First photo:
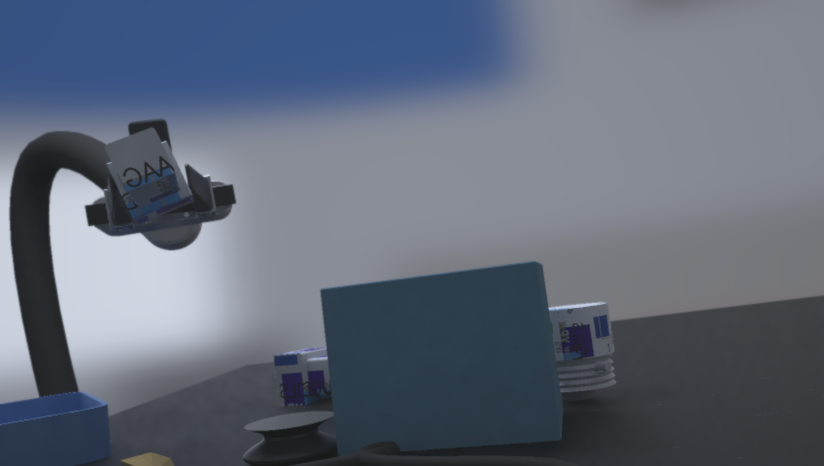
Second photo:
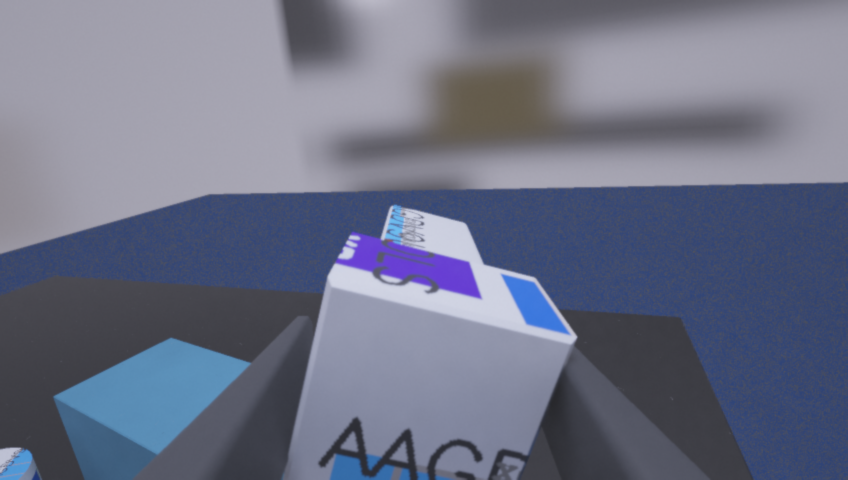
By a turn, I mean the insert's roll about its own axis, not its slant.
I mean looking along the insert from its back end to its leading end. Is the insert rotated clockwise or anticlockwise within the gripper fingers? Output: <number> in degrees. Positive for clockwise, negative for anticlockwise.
15
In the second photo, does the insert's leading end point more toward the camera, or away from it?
away
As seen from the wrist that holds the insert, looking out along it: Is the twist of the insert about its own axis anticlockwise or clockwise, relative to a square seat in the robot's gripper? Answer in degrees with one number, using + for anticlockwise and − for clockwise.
-15
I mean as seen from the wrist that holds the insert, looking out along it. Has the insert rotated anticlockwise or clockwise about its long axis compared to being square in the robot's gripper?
clockwise
